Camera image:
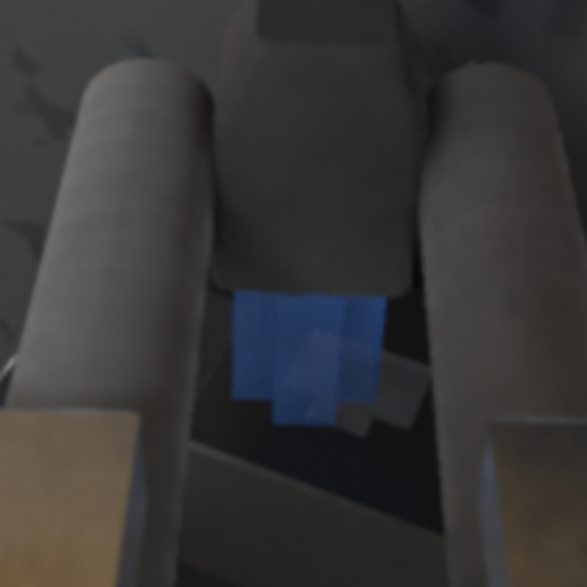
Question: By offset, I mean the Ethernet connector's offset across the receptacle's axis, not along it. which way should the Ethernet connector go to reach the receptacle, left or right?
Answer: right

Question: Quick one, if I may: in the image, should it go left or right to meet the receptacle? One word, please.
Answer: right

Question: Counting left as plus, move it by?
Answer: -5 mm

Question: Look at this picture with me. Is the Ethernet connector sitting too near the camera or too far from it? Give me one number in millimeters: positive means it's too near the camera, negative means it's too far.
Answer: +6 mm

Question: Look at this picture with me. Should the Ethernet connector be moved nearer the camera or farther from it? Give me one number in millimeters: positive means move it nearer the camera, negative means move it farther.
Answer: -6 mm

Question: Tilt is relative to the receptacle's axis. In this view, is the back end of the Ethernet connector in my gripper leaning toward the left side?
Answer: No

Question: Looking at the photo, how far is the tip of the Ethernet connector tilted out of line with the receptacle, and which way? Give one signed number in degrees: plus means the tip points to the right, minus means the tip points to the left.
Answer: -2°

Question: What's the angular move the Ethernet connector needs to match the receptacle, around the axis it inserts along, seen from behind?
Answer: 22 degrees clockwise
